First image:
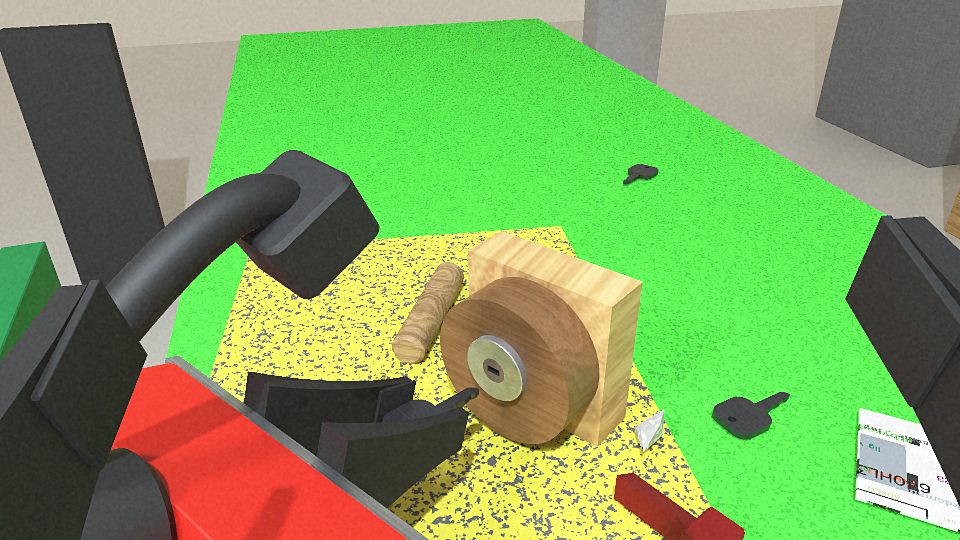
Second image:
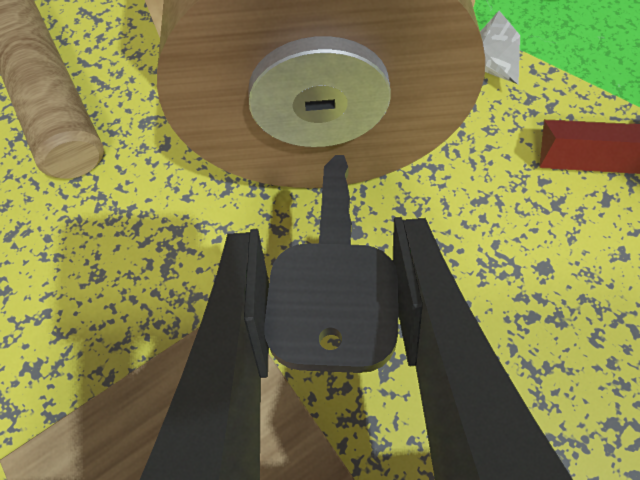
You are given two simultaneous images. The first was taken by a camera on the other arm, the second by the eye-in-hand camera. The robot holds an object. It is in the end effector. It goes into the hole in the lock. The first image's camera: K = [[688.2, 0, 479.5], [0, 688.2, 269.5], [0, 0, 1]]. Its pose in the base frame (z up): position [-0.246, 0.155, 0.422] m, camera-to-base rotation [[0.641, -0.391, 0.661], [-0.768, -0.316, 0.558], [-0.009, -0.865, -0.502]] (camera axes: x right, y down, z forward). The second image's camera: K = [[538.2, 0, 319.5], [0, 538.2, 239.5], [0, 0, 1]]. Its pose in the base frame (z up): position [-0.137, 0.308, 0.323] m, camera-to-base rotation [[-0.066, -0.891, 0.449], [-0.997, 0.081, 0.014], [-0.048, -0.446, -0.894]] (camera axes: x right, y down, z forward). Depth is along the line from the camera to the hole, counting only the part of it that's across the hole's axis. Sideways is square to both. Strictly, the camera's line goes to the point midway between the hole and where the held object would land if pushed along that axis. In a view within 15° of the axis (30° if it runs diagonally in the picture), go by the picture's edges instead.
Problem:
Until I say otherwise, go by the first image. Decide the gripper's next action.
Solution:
Swing the object's back end 8 degrees down in the image, pivoting on its tip. Shift the object 3 mm up in the image and 2 mm farther from the camera. Then push it straight in.
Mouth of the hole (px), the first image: [493, 370]
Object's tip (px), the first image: [477, 390]
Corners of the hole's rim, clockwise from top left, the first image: [487, 364], [499, 370], [499, 376], [487, 370]
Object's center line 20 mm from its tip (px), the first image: [442, 410]
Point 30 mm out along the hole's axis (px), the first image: [448, 405]
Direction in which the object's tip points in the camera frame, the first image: [0.73, -0.30, 0.62]
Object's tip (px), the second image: [339, 159]
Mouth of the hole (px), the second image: [320, 105]
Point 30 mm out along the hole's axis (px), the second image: [330, 223]
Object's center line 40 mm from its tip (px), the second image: [330, 341]
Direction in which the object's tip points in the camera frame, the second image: [0.06, -0.87, 0.50]
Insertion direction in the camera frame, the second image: [-0.07, -0.89, 0.45]
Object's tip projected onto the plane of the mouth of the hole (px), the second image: [334, 104]
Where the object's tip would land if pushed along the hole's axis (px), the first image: [499, 373]
